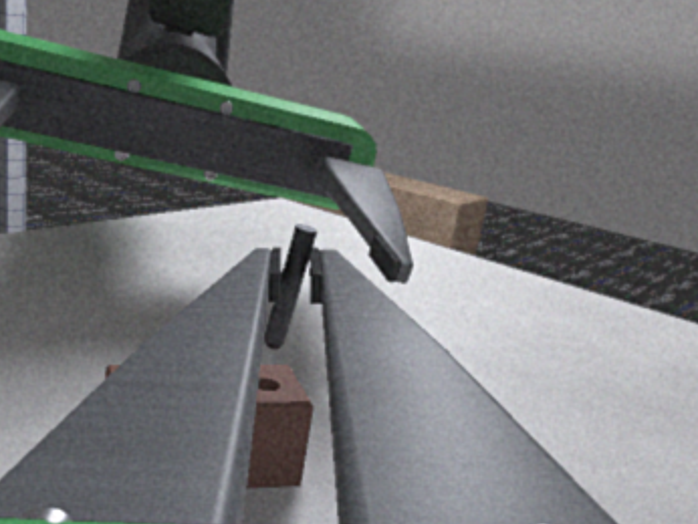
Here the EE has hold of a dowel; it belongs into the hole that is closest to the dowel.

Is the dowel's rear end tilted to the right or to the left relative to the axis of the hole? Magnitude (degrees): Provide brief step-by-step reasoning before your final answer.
Bottom at (271, 348)
20 mm back along its center line: (296, 262)
If it were straight, that would be at (283, 260)
The difference has a component of 13.1 px to the right
At about 4.82 px/mm, that's 13.1 / 4.82 = 2.7 mm
Its rear end leans asin(2.7 / 20) = 8° that way, so its bottom points to the left
So: Right, 8 degrees

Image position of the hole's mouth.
(266, 384)

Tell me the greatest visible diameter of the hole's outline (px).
24 px

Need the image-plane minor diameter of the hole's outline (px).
11 px

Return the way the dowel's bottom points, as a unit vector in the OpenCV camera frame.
[-0.25, 0.91, 0.33]

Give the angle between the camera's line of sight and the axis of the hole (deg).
63 degrees

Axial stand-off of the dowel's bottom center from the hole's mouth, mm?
9.4 mm

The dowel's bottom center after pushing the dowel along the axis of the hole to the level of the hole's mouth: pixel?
(266, 386)
